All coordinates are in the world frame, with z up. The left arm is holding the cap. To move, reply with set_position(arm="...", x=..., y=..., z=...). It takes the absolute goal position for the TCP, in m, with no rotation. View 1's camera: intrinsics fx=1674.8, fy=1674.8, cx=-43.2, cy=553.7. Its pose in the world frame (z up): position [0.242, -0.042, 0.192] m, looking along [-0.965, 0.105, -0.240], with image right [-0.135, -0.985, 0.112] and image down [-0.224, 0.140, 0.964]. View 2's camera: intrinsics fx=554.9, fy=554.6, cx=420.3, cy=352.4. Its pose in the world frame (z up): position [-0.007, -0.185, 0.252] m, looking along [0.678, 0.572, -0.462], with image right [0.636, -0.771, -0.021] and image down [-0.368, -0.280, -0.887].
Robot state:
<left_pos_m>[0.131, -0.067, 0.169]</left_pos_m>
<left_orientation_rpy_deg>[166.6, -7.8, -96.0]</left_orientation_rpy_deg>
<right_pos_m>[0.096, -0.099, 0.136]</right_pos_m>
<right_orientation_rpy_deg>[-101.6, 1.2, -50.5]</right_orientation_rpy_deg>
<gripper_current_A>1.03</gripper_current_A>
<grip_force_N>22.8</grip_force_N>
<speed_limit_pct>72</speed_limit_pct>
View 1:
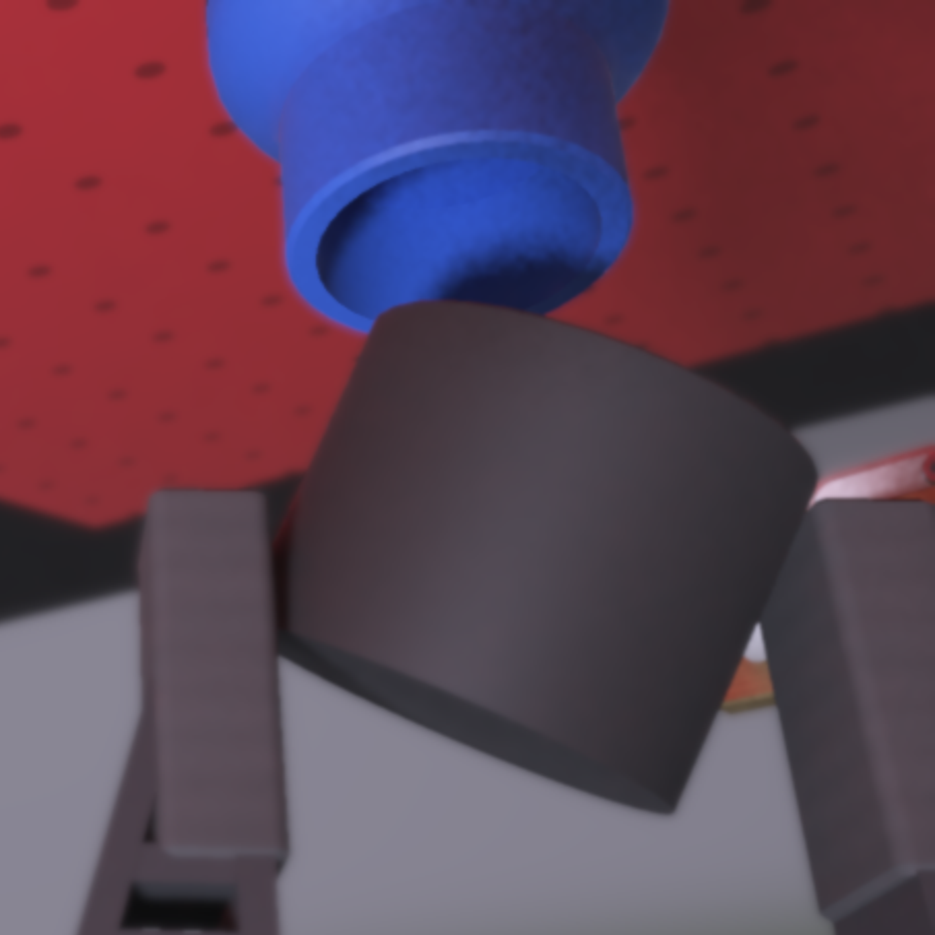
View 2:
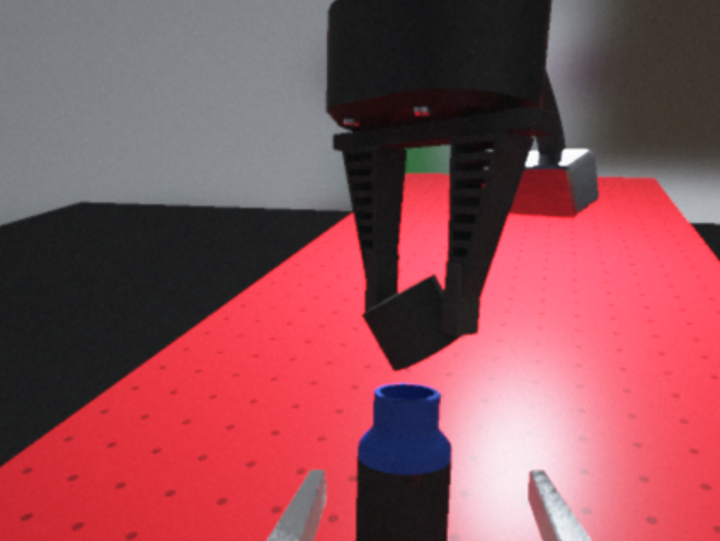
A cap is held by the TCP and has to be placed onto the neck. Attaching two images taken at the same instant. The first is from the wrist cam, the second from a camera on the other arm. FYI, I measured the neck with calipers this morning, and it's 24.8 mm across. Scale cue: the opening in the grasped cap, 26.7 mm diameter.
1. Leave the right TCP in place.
set_position(arm="right", x=0.096, y=-0.099, z=0.136)

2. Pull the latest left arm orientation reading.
[166.6, -7.8, -96.0]

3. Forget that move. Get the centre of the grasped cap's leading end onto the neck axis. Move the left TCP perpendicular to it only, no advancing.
set_position(arm="left", x=0.127, y=-0.060, z=0.169)
